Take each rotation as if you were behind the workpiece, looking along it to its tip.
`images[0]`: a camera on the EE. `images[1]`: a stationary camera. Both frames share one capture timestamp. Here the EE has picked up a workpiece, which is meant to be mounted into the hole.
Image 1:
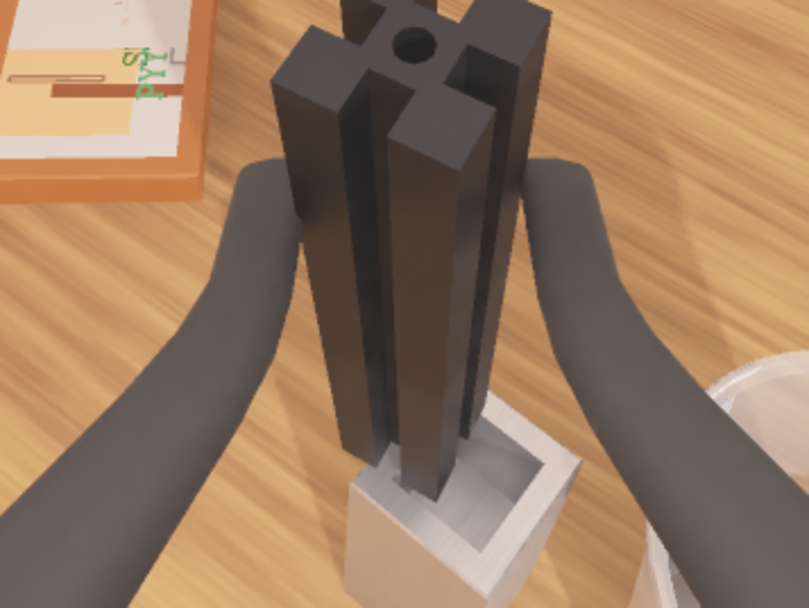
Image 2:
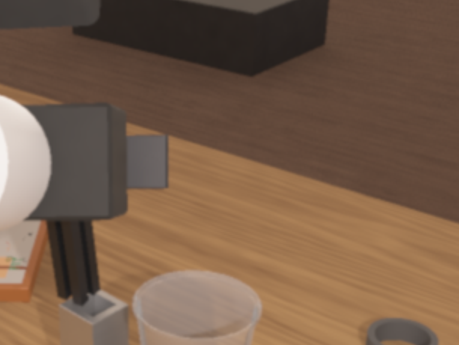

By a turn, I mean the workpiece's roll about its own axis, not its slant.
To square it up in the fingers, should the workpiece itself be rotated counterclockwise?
yes
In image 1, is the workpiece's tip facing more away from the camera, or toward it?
away
